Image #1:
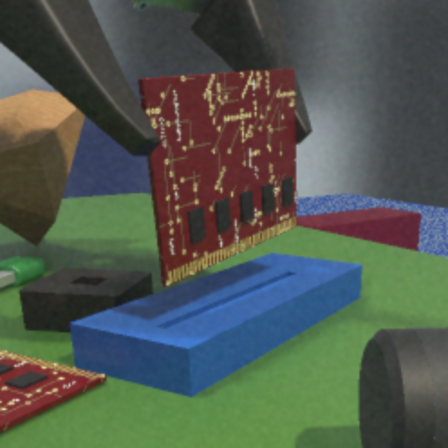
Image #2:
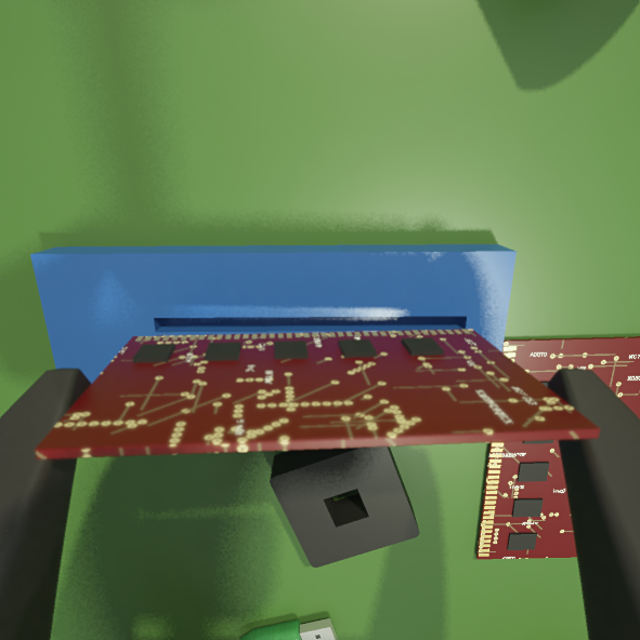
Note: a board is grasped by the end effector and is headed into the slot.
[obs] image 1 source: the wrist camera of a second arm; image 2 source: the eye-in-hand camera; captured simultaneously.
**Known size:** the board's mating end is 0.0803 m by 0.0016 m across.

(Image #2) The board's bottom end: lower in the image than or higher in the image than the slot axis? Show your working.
Leading end at (306, 335), slot at (310, 324)
Gap along the axis ≈ 15.4 mm
Pushed straight in, it lands at (307, 319)
Its miss has a component of 5.1 px toward the top of the picture
Scale that way ≈ 3.7 px/mm
Offset = 5.1 / 3.7 = 1.4 mm
So: Higher
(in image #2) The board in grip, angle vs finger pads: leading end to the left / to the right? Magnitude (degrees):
Left, 5°
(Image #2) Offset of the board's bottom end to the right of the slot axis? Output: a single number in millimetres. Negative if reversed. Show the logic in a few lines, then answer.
Leading end at (306, 335), slot at (310, 324)
Gap along the axis ≈ 15.4 mm
Pushed straight in, it lands at (307, 319)
Its miss has a component of 2.3 px to the left
Scale that way ≈ 3.78 px/mm
Offset = 2.3 / 3.78 = 0.6 mm
So: -0.6
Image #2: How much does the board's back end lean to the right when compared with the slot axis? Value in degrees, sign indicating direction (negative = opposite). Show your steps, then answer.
Leading end at (306, 335)
50 mm back along its center line: (325, 429)
If it were straight, that would be at (299, 430)
The difference has a component of 26.3 px to the right
At about 6.66 px/mm, that's 26.3 / 6.66 = 3.9 mm
Its back end leans asin(3.9 / 50) = 4° that way, so its leading end points to the left
So: 4
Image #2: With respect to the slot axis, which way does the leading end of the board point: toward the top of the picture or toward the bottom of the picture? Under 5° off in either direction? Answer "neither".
neither
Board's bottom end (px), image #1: (239, 252)
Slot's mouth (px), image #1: (235, 296)
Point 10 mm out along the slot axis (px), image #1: (235, 267)
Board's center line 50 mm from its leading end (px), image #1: (229, 90)
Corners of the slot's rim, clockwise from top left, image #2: (153, 317), (467, 316), (465, 330), (155, 332)
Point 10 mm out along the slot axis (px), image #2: (309, 334)
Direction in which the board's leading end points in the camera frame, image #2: [-0.08, -0.40, 0.91]
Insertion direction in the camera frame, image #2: [0.00, -0.41, 0.91]
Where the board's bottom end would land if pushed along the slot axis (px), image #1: (240, 296)
